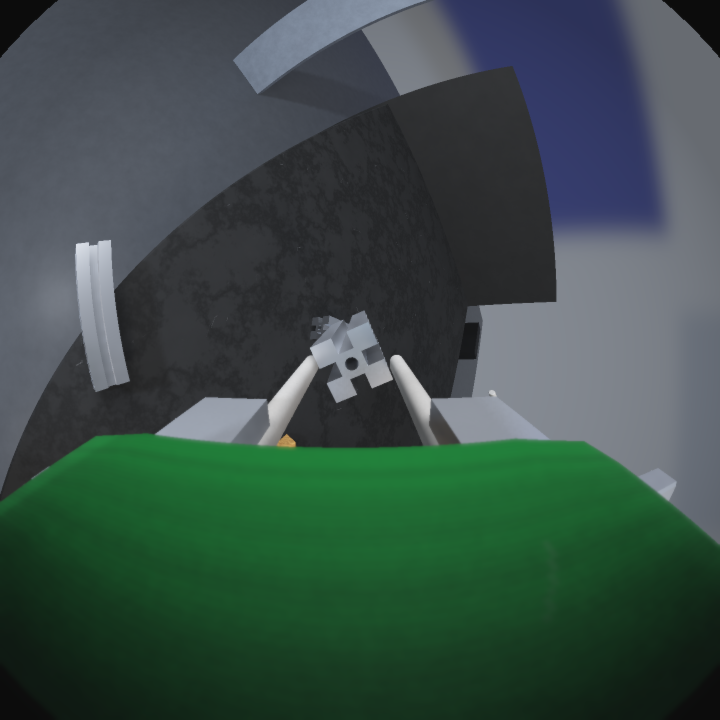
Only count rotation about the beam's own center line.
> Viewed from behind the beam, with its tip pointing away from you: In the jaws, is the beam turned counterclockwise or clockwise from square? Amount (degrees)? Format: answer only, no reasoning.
counterclockwise, 23 degrees
